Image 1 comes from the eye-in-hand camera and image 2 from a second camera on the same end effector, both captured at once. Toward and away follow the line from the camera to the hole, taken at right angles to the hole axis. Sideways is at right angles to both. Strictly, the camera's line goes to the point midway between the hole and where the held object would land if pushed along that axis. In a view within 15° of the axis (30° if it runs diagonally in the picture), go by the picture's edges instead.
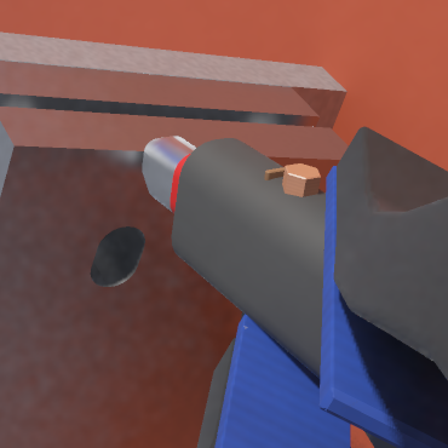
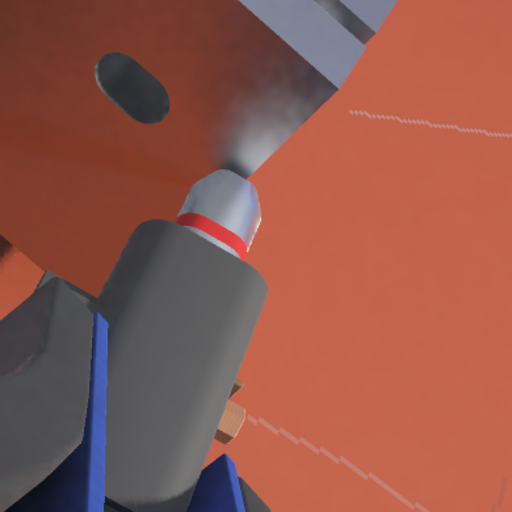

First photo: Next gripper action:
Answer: Tilt the gripped piece's tail end 11 degrees to the left and 2 degrees further from the camera, pivoting on its tip. Turn it 6 degrees clockwise, as seen from its tail end. Move the gripped piece 9.1 mm to the left and 9.7 mm further from the camera. Then guide it straight in.

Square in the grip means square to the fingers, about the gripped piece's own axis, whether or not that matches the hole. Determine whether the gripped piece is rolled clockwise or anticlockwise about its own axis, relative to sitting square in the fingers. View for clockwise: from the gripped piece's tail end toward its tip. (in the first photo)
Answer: anticlockwise
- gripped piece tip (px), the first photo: (154, 158)
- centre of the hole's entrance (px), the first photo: (118, 257)
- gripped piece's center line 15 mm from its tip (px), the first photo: (236, 218)
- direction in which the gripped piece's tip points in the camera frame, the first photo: [-0.64, -0.37, 0.67]
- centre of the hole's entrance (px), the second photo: (132, 88)
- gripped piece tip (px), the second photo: (234, 185)
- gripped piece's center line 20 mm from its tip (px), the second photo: (161, 347)
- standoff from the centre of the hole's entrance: 0.6 mm
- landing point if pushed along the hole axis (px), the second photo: (236, 181)
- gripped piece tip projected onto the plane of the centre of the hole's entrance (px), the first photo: (152, 155)

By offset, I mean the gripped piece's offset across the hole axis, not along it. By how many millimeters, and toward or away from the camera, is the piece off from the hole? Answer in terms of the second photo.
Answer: 0.8 mm away from the camera.

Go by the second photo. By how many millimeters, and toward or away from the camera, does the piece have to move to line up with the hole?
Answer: 0.8 mm toward the camera.

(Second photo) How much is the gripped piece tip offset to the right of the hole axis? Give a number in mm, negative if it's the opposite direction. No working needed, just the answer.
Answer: 13.3

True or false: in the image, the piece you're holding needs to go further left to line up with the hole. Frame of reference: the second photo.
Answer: True
